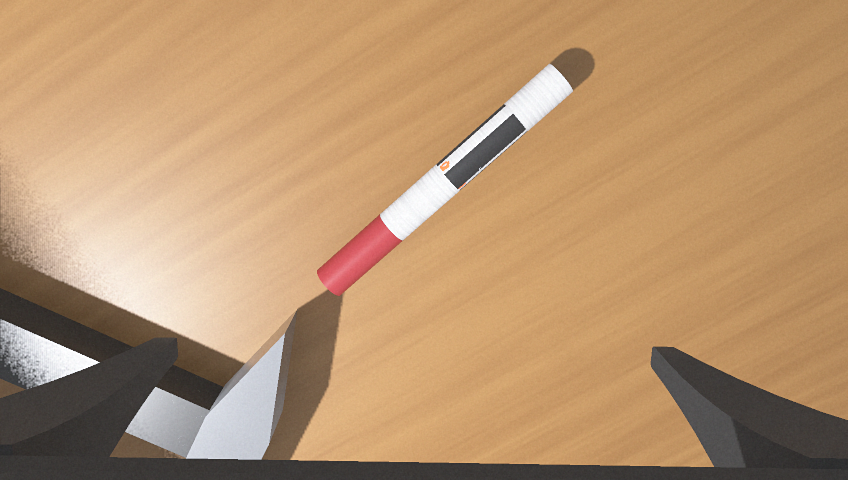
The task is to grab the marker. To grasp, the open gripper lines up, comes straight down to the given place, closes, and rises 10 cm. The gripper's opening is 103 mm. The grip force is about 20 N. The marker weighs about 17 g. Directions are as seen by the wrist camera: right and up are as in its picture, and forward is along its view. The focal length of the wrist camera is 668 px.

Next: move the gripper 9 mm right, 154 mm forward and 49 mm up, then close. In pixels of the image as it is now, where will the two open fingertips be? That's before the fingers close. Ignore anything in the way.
(325, 183) and (555, 187)

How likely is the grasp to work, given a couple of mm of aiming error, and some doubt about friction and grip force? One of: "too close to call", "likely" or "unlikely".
unlikely

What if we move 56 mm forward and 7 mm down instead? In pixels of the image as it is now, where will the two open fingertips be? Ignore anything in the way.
(246, 339) and (588, 345)

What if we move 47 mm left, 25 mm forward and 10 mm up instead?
(29, 292) and (434, 299)
